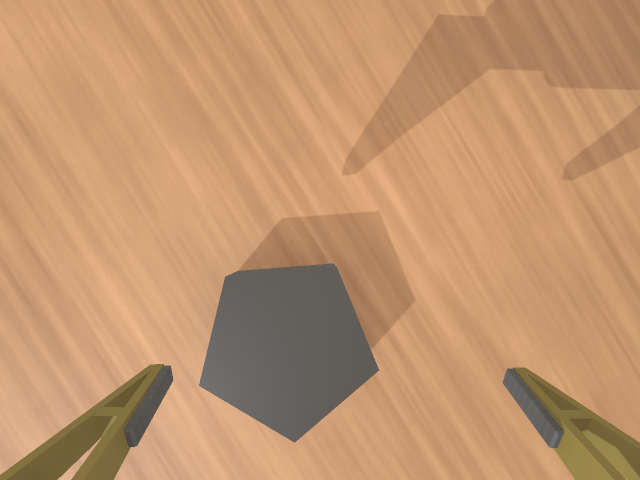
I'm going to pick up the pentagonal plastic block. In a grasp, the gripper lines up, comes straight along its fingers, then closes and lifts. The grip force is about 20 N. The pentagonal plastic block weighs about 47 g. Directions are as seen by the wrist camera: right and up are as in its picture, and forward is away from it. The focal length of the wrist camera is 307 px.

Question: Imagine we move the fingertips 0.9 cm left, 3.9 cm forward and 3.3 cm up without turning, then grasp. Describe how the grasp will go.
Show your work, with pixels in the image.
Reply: Open fingertips: (198, 240) and (420, 244)
Their height above the table: 1.3 cm
Way in: clear.
Between the pads: nothing. They close 0.4 cm to the side of it.
Answer: The fingers miss it, and close on air.
